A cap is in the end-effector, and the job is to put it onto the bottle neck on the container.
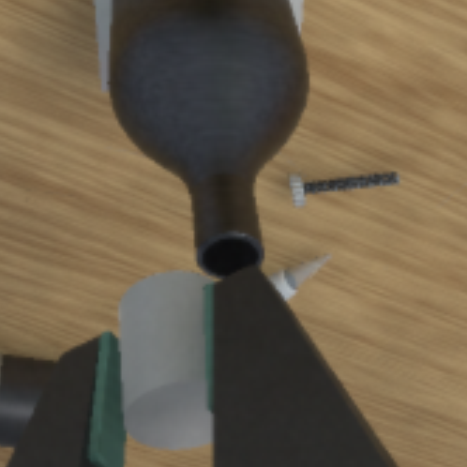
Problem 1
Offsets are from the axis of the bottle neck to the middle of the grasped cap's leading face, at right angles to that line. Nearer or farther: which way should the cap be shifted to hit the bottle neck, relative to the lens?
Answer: Farther

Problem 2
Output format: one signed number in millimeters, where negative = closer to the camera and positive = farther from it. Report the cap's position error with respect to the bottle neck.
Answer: -1.1

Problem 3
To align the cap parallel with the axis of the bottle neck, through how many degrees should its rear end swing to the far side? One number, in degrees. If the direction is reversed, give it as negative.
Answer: -2

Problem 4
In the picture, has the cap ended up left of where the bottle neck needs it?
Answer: Yes
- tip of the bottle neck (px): (230, 257)
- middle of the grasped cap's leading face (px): (171, 304)
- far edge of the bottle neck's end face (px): (231, 280)
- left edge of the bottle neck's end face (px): (195, 260)
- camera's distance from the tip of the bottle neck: 14.2 cm
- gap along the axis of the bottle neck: 0.0082 m
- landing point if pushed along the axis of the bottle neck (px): (169, 257)
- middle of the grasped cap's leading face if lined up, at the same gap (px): (236, 304)
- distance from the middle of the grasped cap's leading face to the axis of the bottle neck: 0.0101 m
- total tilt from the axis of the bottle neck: 4°
